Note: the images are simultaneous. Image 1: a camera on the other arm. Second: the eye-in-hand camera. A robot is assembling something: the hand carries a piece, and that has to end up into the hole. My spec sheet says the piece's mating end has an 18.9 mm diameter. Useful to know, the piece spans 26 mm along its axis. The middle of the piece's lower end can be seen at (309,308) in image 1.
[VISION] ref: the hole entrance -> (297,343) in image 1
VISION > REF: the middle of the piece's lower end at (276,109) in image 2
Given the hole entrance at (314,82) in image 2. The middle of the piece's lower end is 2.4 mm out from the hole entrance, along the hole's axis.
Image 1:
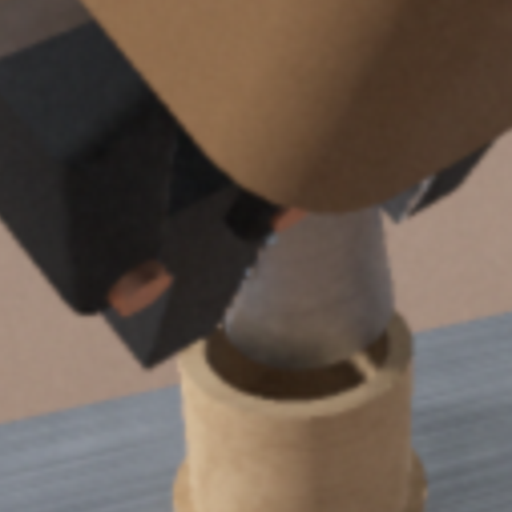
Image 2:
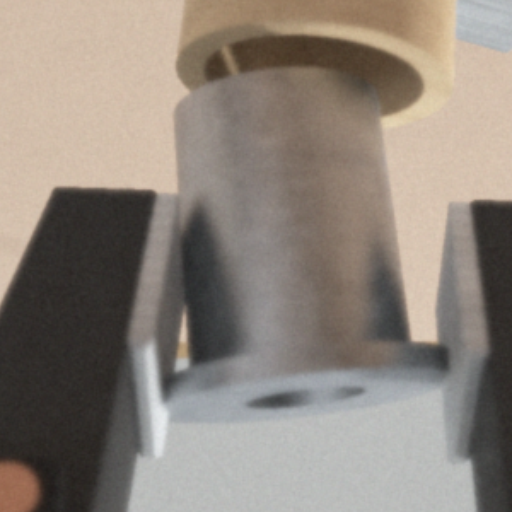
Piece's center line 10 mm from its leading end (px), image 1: (295,240)
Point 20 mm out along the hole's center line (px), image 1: (292,187)
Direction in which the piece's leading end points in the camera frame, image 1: [0.08, 0.73, 0.68]
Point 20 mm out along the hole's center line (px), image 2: (295,298)
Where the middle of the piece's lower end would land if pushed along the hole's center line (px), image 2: (278,85)
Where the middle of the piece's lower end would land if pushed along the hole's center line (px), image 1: (310,325)
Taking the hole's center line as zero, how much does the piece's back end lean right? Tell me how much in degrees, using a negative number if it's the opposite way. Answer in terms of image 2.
11
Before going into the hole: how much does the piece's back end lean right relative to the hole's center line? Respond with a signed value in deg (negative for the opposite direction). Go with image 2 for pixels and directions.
11
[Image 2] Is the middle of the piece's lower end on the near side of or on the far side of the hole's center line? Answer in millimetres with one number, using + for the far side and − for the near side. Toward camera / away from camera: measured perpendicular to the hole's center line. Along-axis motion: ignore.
2
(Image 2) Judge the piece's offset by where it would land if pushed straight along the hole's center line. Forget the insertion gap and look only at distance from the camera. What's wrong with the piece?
Too far from the camera.
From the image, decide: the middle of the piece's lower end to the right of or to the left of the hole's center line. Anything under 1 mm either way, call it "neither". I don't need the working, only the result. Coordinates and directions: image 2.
Left
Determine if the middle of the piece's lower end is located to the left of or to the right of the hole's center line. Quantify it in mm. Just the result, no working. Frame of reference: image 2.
3 mm left
